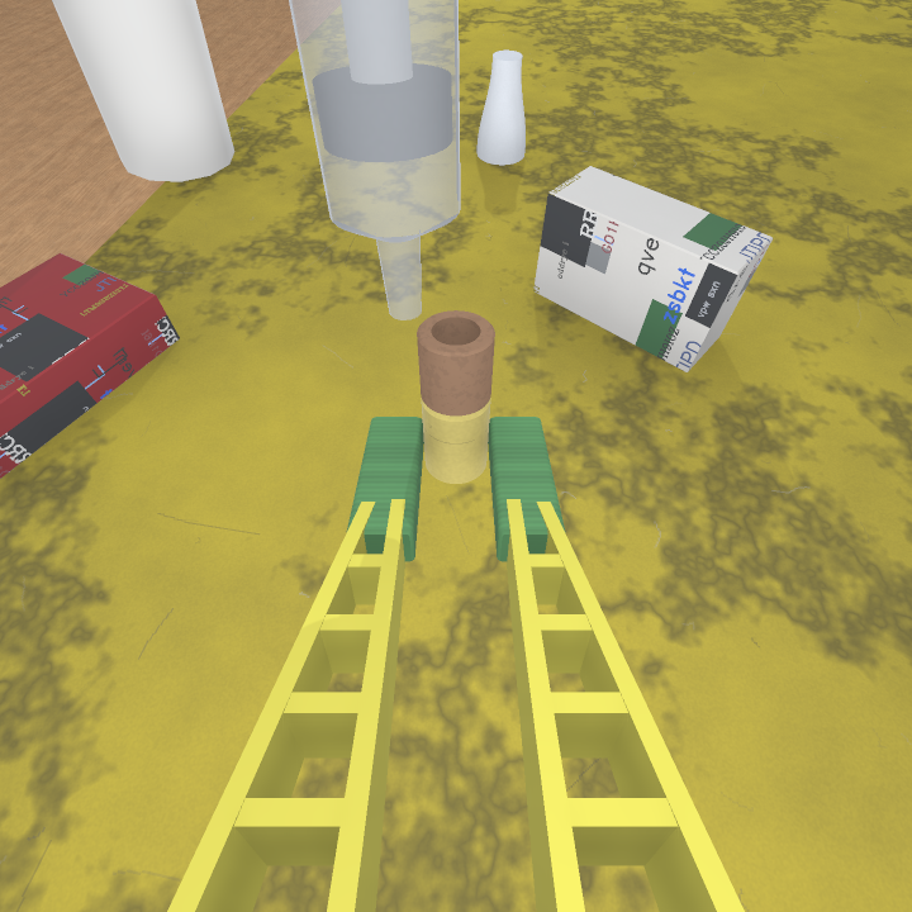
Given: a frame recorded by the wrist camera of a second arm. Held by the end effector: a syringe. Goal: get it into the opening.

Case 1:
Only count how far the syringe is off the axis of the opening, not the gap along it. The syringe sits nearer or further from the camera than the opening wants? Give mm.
Nearer, 2.1 mm.
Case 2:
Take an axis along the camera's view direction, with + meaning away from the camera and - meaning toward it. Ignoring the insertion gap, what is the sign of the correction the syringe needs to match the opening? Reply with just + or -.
+
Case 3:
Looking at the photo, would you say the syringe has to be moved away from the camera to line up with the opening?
Yes
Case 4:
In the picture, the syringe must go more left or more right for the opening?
More right
